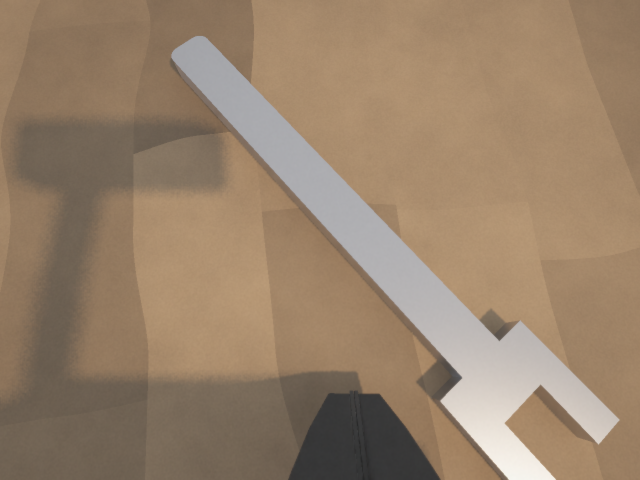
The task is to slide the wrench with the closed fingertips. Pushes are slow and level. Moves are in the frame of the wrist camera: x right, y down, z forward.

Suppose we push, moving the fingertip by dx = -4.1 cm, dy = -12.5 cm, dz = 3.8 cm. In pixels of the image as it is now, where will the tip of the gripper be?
(248, 74)

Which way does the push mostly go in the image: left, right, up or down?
up

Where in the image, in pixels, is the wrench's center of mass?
(365, 241)

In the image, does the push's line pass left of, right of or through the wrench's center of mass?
Left of it

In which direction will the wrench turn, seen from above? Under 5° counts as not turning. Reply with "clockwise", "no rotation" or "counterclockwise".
clockwise
